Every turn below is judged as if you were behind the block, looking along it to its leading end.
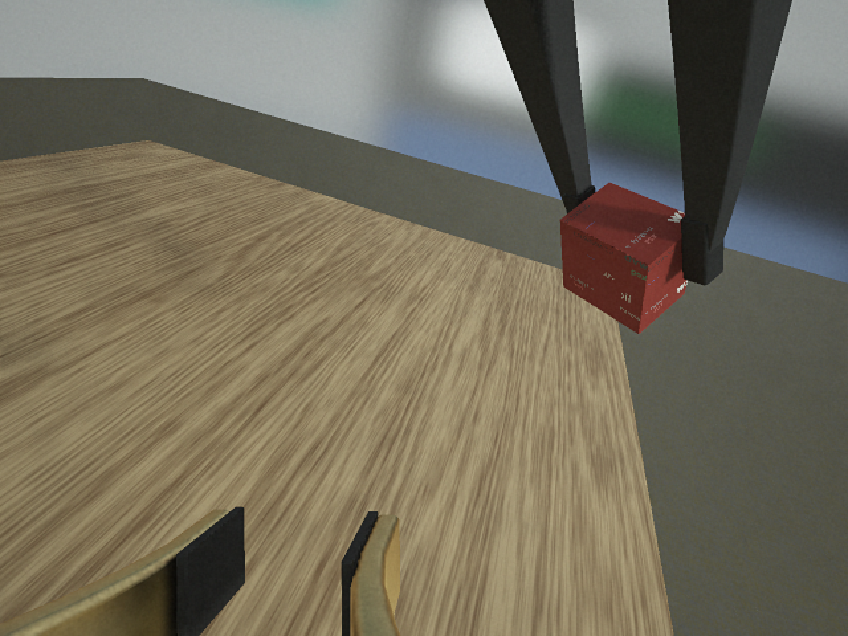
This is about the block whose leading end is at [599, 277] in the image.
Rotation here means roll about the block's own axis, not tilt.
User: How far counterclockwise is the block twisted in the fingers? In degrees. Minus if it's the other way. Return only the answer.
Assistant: 12.9
